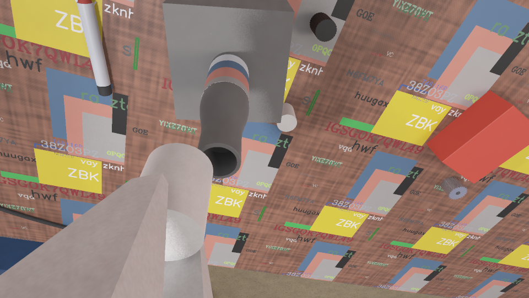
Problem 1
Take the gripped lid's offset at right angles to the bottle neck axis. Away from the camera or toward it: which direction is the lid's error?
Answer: Away from the camera.
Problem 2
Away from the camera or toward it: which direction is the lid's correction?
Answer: Toward the camera.
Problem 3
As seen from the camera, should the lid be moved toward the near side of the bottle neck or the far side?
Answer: near
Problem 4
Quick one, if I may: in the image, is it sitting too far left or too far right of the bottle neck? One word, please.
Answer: left
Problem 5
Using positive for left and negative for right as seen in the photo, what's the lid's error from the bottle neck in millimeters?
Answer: +11.0 mm
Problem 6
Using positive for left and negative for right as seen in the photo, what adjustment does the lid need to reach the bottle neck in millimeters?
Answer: -11.0 mm
